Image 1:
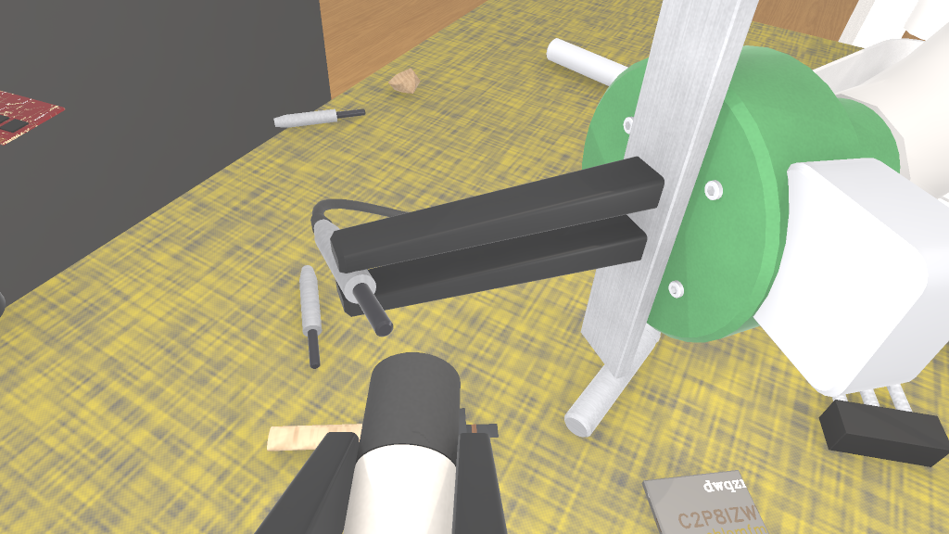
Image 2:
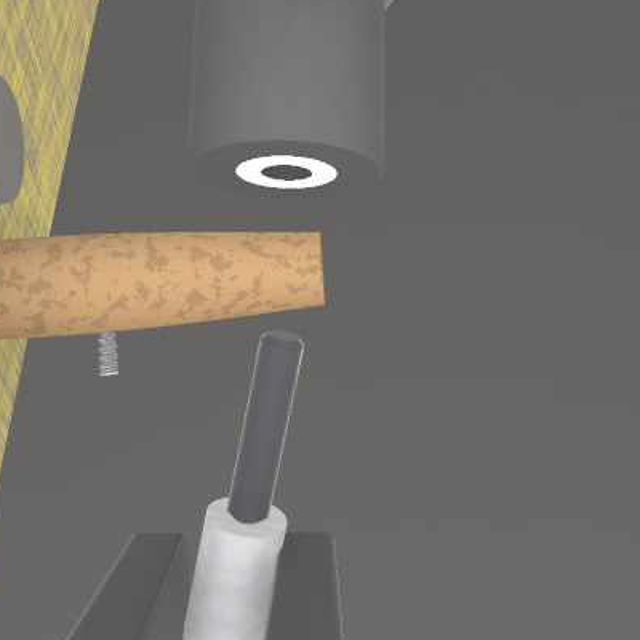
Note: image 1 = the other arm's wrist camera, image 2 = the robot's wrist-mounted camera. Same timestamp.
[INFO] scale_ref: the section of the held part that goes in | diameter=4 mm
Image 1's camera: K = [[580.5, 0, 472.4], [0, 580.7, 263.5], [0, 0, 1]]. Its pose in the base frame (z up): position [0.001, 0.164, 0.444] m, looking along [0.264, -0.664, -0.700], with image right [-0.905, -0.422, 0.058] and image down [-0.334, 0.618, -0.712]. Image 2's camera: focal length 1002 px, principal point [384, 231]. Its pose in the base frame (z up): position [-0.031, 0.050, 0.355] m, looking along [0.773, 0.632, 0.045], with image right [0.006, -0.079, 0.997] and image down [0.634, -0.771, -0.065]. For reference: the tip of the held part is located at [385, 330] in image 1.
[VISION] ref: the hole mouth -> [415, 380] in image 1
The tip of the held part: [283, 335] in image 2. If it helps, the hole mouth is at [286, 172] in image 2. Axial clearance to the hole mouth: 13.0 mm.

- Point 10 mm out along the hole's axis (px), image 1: [419, 341]
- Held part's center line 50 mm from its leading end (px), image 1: [326, 234]
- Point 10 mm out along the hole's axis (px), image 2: [283, 286]
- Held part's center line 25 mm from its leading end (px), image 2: [233, 583]
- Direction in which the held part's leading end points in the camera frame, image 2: [0.21, -0.96, -0.19]
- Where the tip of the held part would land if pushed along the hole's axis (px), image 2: [287, 197]
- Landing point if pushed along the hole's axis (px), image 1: [376, 380]

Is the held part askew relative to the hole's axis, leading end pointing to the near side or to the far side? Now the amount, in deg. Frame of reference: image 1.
Near side, 15 deg

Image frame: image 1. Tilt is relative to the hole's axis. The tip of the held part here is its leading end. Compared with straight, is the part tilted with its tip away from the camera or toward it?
It's tilted with its tip toward the camera.

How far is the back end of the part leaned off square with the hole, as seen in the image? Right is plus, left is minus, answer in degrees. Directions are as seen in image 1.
-24°

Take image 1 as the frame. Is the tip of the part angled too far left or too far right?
Too far right

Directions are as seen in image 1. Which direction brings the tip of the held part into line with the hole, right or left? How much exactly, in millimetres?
Right, 7 mm

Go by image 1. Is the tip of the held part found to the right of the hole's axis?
No

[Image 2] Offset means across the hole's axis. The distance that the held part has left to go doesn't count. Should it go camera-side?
Yes.

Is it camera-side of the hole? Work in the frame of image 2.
No.
